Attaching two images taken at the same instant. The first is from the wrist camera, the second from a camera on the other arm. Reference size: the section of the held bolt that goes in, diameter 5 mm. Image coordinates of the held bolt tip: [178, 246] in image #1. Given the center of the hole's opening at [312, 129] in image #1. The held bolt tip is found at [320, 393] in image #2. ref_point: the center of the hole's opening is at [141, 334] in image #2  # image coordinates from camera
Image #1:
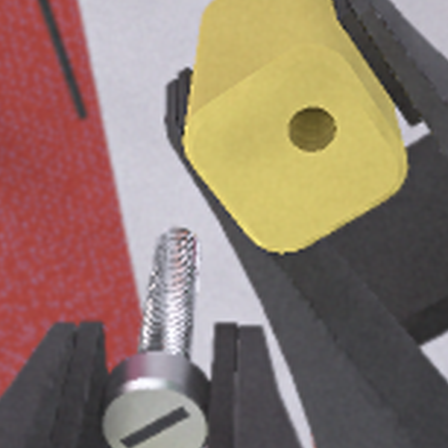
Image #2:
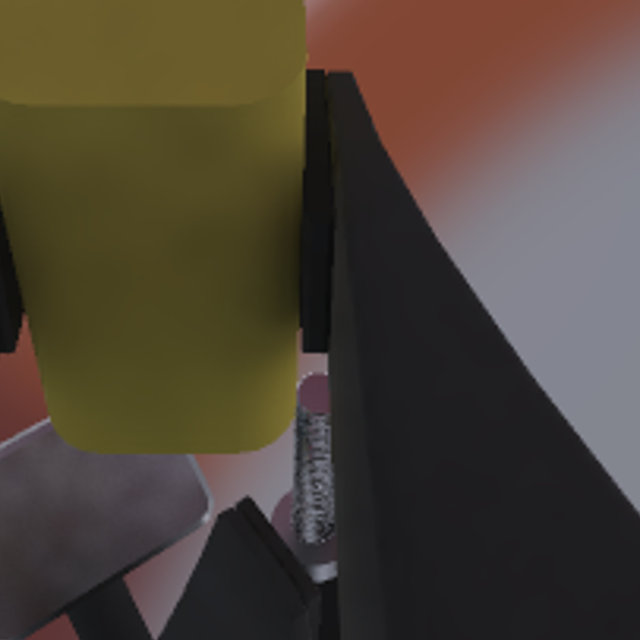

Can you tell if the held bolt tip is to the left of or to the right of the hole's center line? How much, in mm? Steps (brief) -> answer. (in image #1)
Tip at [178, 246], hole at [312, 129]
Gap along the axis ≈ 11.2 mm
Pushed straight in, it lands at [184, 197]
Its miss has a component of 125.7 px to the left
Scale that way ≈ 8.99 px/mm
Offset = 125.7 / 8.99 = 14.0 mm
Answer: 14.0 mm left
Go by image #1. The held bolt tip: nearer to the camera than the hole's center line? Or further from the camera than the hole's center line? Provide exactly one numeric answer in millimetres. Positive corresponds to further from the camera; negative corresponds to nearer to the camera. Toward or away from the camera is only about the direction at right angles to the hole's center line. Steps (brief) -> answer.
Tip at [178, 246], hole at [312, 129]
Gap along the axis ≈ 11.2 mm
Pushed straight in, it lands at [184, 197]
Its miss has a component of 70.9 px further from the camera
Scale that way ≈ 8.23 px/mm
Offset = 70.9 / 8.23 = 8.6 mm
Answer: 8.6
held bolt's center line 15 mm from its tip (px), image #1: [167, 326]
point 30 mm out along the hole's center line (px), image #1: [325, 273]
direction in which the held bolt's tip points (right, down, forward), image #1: [0.01, -0.58, 0.82]
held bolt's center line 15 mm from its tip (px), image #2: [316, 474]
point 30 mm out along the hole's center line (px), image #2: [162, 504]
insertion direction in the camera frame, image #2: [0.00, -0.75, -0.67]
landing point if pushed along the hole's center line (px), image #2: [324, 322]
